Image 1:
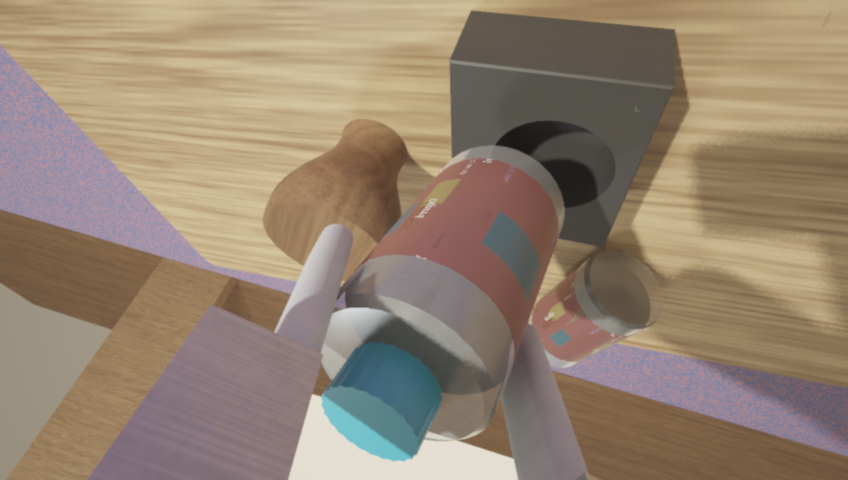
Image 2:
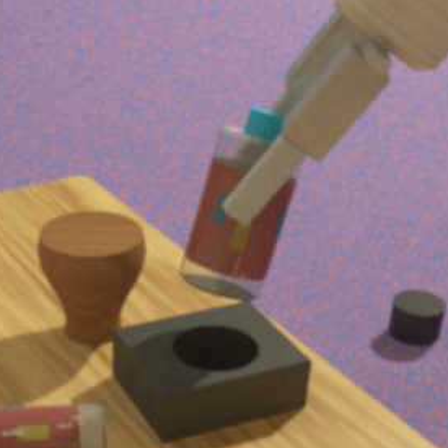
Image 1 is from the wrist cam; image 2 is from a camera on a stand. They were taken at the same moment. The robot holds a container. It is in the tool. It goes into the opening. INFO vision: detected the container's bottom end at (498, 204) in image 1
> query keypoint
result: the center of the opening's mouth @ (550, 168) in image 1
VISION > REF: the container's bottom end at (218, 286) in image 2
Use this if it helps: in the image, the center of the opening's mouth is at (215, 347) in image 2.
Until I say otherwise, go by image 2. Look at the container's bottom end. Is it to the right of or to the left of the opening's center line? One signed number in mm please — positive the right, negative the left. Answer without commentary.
-0.7
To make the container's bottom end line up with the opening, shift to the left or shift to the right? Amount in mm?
Right, 0.7 mm
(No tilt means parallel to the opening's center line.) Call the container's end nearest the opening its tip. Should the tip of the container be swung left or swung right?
It should be swung right.
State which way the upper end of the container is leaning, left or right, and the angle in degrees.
Right, 12.9 degrees
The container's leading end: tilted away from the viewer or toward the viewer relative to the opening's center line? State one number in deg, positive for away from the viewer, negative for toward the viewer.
-15.5
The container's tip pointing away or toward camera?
toward
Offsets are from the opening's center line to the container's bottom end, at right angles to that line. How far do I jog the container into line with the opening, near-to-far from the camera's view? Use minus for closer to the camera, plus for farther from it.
-16.2 mm
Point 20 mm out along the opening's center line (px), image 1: (542, 209)
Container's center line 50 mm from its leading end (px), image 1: (443, 297)
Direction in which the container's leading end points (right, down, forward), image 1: [0.41, -0.55, 0.73]
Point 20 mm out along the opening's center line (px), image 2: (217, 314)
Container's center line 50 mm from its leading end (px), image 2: (247, 194)
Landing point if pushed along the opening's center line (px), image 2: (215, 331)
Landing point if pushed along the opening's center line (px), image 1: (513, 148)
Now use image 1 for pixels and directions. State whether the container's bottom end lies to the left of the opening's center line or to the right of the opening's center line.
Left
